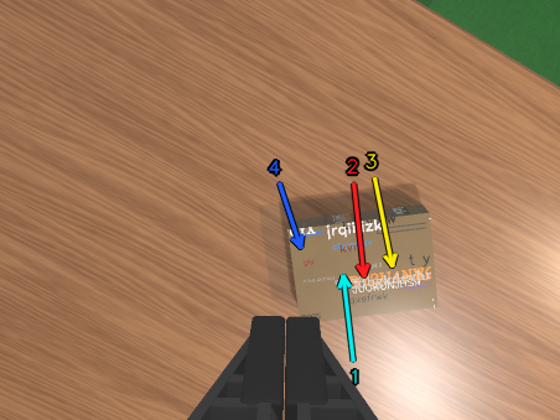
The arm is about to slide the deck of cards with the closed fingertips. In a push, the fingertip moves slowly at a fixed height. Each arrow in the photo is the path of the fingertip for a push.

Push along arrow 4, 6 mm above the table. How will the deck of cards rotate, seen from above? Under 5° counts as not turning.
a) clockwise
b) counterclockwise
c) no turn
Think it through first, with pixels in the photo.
The push goes from (279, 183) to (300, 247).
In the photo, it goes mostly down.
The center of mass is at (361, 263).
The push's line passes left of the center of mass.
Pushing down, left of the center of mass, turns it counterclockwise.
Answer: b
